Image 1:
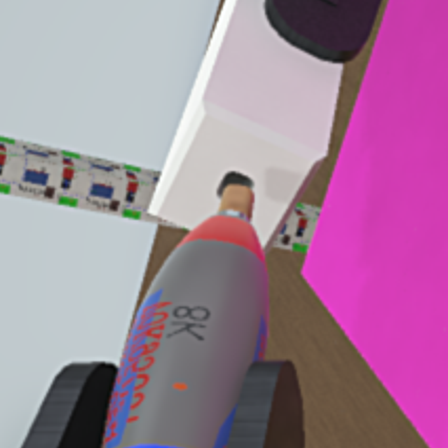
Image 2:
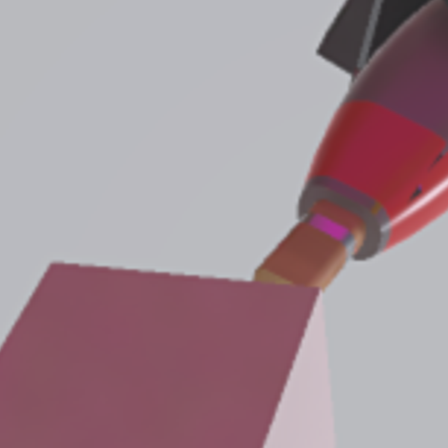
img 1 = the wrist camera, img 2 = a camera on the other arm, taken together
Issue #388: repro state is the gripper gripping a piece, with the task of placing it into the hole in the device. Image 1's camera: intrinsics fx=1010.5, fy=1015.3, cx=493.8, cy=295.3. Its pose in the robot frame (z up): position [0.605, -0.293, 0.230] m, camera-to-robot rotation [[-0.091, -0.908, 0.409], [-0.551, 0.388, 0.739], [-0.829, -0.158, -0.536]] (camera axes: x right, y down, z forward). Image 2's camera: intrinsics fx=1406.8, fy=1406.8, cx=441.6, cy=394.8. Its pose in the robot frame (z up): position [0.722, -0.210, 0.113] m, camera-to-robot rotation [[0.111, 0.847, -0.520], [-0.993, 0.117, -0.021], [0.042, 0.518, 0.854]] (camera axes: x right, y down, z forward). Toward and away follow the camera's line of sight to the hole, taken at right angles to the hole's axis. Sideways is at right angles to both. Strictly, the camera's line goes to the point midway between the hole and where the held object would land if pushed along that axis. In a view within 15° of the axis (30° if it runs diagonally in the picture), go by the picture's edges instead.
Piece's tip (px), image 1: x=238, y=203
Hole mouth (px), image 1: x=235, y=188
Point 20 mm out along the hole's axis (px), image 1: x=200, y=314
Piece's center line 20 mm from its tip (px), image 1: x=213, y=301
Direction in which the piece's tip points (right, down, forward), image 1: [-0.10, -0.52, 0.85]
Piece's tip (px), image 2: x=279, y=293
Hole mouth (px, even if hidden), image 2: x=205, y=347
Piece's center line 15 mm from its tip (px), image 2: x=368, y=188
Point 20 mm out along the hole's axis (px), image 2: x=277, y=183
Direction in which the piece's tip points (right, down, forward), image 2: [-0.40, 0.61, -0.69]
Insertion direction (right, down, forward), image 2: [-0.16, 0.68, -0.71]
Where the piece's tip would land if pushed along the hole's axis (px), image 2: x=256, y=351
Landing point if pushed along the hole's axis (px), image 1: x=247, y=167
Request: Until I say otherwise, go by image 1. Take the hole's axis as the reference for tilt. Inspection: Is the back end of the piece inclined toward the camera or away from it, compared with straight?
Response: The back end is inclined 14° toward the camera.
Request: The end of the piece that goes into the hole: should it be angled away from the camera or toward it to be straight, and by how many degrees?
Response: Toward the camera, 14°
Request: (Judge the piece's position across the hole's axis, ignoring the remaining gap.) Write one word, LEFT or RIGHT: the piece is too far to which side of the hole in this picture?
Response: RIGHT
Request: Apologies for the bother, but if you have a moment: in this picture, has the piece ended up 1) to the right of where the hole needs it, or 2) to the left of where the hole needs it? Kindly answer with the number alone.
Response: 1
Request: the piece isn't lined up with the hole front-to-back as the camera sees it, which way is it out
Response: forward, toward the camera
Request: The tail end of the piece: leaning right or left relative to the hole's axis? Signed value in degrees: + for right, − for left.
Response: 0
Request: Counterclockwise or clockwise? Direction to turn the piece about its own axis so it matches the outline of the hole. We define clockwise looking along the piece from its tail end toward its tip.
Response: Clockwise
